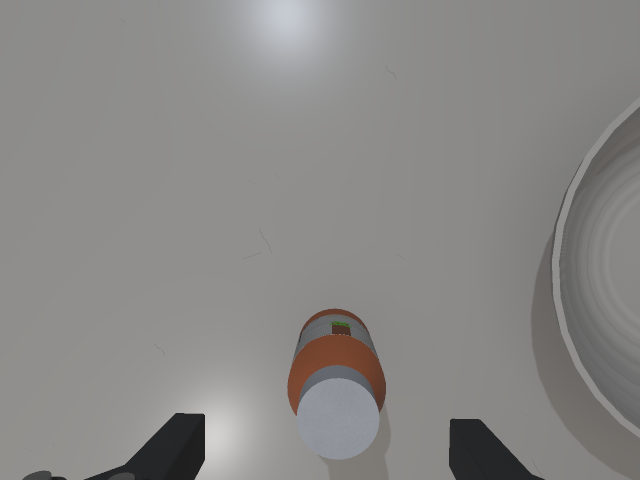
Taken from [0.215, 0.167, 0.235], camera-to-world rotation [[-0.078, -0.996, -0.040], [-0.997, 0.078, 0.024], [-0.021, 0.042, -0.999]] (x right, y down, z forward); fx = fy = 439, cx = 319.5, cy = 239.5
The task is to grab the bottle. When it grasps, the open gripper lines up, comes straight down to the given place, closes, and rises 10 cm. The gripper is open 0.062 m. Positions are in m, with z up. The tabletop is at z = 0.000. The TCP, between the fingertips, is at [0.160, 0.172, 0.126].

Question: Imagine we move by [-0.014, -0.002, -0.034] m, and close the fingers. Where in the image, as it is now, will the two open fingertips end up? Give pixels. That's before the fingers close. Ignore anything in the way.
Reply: [242, 428] and [429, 432]

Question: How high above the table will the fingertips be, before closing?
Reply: 0.092 m

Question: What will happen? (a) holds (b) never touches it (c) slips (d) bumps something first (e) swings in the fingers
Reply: b
